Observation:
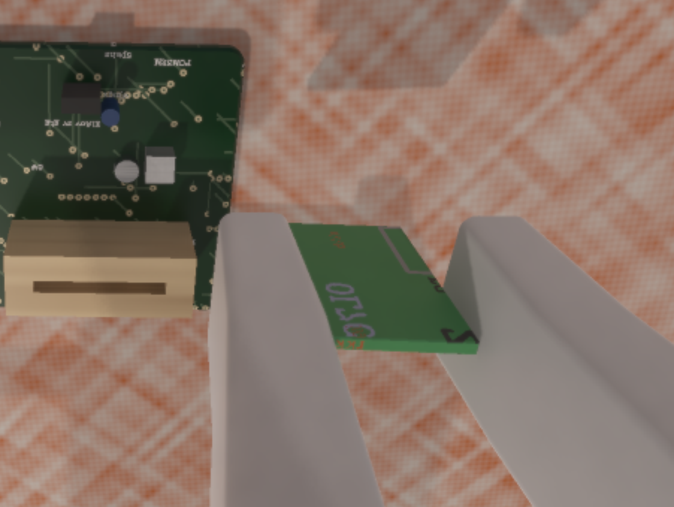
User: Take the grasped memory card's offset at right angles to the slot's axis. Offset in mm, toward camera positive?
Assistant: 2.1 mm
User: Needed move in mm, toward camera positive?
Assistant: -2.1 mm
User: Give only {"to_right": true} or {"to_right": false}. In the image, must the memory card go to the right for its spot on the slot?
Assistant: {"to_right": false}
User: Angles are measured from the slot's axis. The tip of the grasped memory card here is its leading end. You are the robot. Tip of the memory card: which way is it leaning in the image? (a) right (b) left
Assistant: a
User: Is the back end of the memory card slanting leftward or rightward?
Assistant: It slants leftward.
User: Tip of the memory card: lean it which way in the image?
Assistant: Left
